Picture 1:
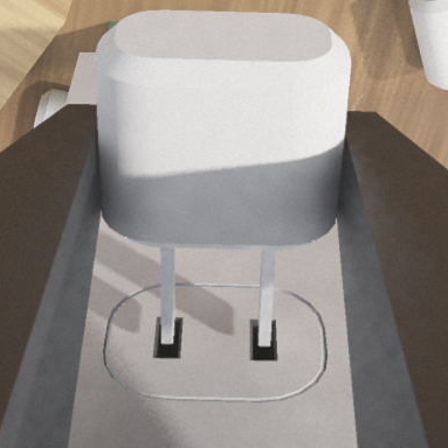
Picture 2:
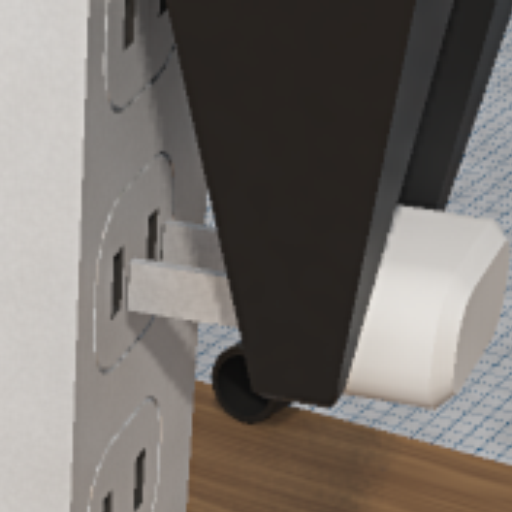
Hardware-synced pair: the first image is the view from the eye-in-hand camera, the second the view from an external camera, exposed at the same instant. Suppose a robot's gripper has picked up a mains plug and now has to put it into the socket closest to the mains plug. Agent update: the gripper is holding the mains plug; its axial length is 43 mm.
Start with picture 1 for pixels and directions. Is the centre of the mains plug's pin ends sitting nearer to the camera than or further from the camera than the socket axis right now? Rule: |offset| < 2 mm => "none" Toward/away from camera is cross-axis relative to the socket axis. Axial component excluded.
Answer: none
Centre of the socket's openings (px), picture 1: (215,338)
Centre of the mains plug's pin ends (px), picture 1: (216,331)
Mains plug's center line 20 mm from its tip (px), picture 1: (219,206)
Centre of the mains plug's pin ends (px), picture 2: (145,264)
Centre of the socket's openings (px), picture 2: (134,263)
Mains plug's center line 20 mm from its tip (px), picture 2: (297,287)
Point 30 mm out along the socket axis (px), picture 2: (364,298)
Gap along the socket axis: 1.4 mm
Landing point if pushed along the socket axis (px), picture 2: (134,262)
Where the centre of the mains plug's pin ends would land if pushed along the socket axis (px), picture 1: (215,338)
